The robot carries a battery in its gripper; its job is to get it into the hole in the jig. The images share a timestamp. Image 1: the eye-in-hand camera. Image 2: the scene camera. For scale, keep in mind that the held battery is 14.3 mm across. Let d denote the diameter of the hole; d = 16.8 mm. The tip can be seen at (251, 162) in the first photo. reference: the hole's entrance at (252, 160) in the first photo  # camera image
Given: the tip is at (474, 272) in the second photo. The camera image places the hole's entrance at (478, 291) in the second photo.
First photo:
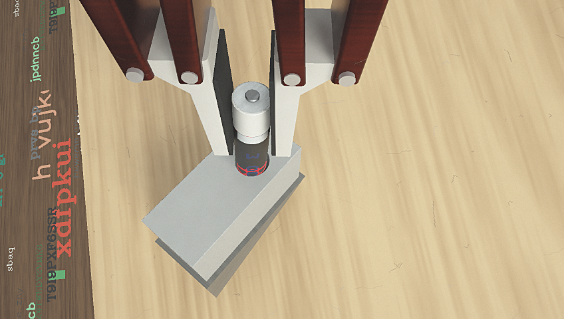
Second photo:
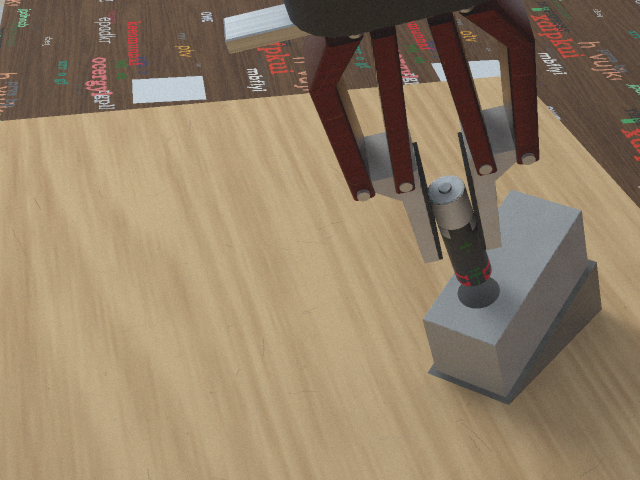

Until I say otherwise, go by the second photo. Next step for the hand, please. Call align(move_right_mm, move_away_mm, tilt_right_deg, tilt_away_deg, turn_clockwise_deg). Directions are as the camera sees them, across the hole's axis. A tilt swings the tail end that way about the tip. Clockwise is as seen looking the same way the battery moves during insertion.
align(0.2, -4.6, 4, 1, 0)
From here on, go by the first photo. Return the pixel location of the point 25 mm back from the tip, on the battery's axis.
(251, 134)
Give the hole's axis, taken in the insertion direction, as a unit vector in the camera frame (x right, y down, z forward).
[0.00, 0.45, 0.89]
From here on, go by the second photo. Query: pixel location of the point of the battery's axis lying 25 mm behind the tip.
(460, 232)
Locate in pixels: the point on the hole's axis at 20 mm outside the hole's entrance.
(471, 259)
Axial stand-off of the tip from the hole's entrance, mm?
7 mm
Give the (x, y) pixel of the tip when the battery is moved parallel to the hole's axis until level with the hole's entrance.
(476, 283)
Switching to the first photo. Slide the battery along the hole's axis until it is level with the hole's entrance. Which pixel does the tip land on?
(252, 169)
